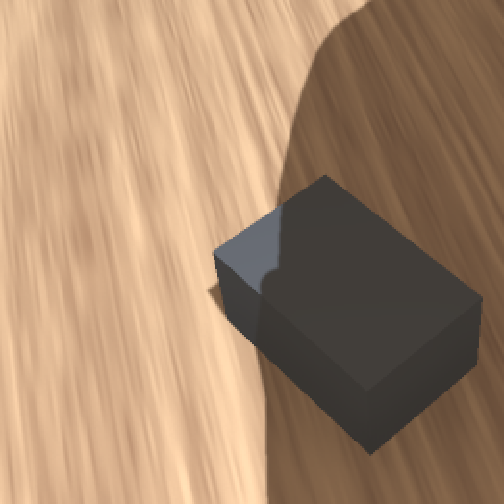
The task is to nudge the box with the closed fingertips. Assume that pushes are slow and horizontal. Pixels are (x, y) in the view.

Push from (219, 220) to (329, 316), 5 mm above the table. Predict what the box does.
It slides along with almost no turn.
